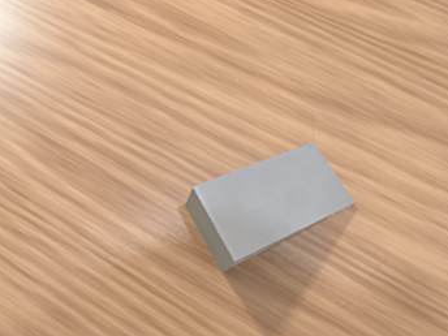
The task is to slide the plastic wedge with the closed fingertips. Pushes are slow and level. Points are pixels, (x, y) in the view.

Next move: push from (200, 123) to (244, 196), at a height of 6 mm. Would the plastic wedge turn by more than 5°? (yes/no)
no
